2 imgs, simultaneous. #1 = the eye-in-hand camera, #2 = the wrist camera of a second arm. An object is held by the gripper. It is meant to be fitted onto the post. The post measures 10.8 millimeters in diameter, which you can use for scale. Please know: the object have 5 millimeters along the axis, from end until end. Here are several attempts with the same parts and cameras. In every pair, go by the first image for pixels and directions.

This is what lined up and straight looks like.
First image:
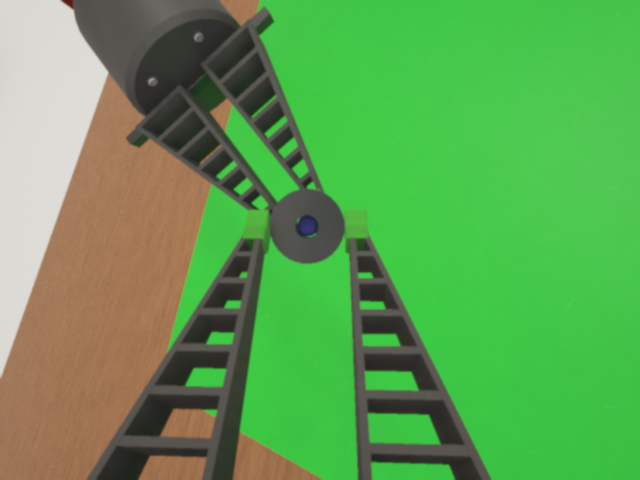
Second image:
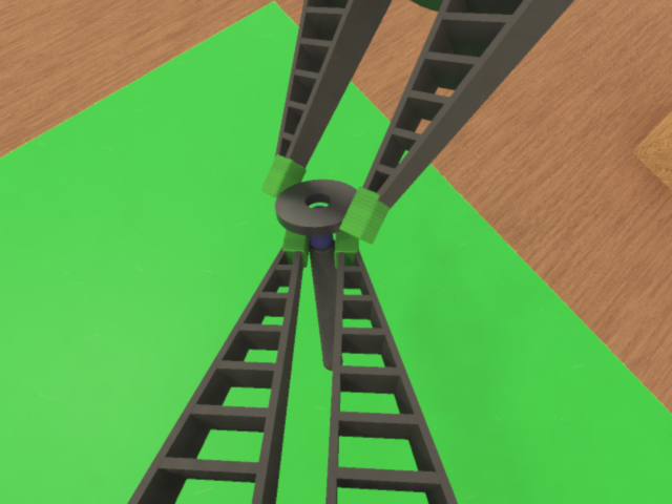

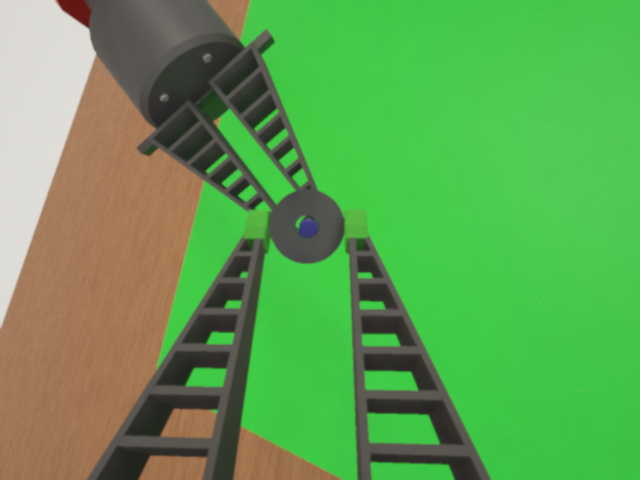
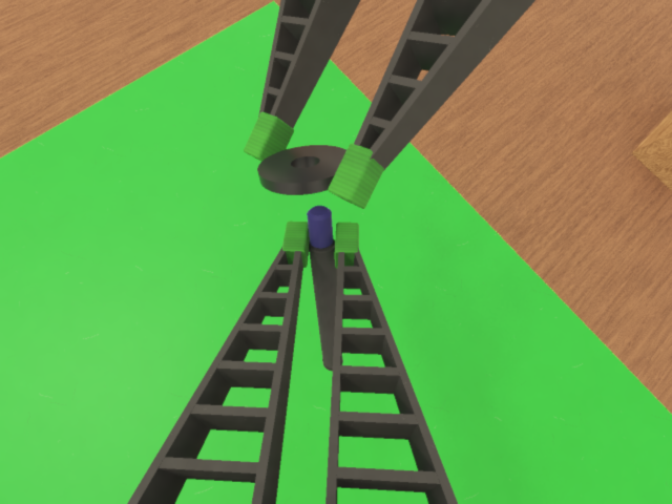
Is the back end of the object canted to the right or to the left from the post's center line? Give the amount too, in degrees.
5° right
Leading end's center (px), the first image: [307, 225]
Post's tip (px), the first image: [307, 230]
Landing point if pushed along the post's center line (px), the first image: [308, 222]
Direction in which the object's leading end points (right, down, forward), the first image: [-0.07, -0.13, 0.99]

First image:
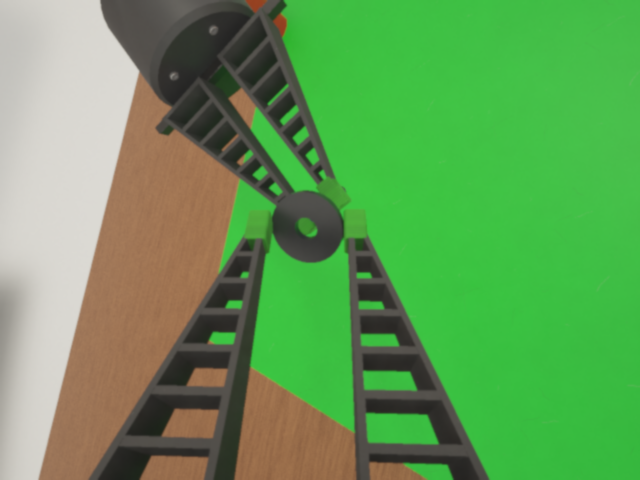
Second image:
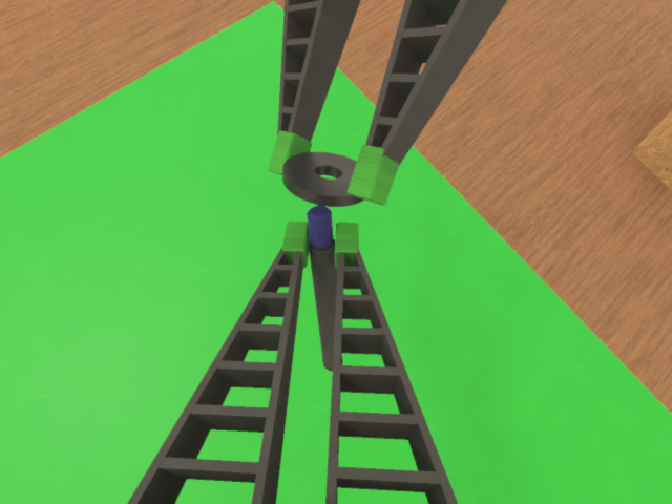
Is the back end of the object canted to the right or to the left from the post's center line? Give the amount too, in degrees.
8° left
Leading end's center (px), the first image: [308, 225]
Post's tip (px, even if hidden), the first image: [316, 213]
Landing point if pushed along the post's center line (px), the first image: [313, 221]
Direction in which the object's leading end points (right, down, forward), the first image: [0.30, -0.33, 0.89]

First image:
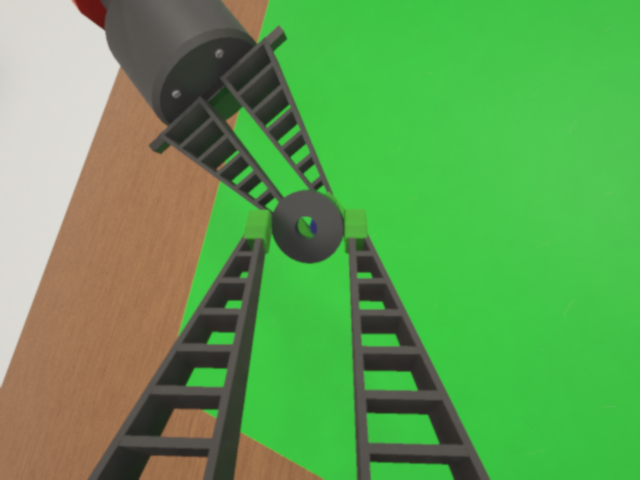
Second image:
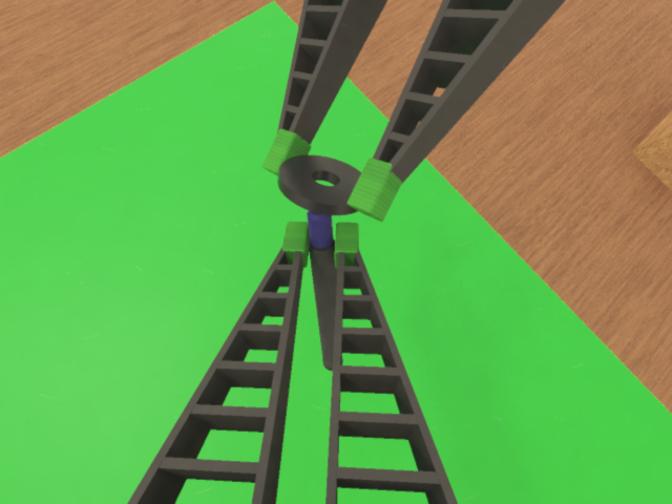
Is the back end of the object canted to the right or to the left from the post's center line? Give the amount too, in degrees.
12° left
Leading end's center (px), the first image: [308, 225]
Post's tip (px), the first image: [319, 226]
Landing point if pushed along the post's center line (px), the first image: [310, 224]
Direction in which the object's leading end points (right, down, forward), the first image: [0.26, -0.24, 0.94]

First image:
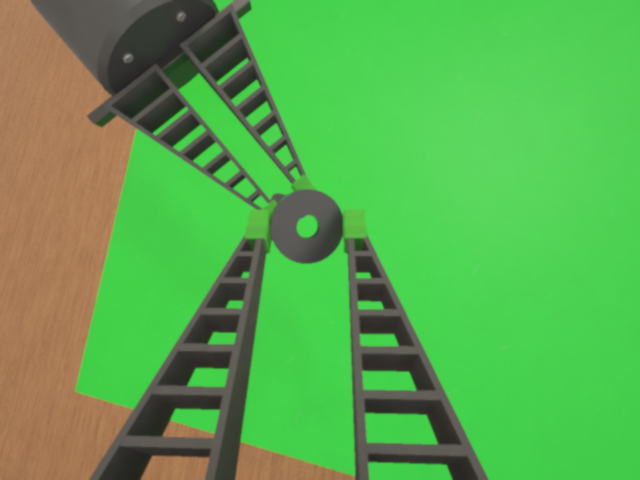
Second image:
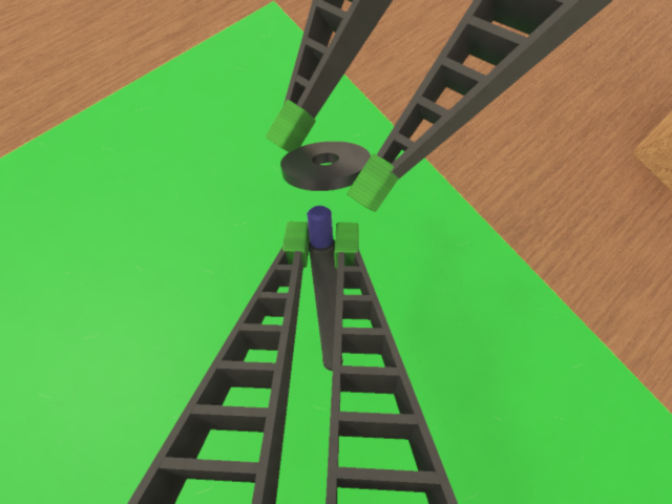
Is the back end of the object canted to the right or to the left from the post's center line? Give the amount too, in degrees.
2° right
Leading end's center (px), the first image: [306, 226]
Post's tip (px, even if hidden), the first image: [299, 209]
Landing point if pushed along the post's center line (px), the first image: [300, 222]
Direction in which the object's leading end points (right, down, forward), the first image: [-0.24, -0.14, 0.96]
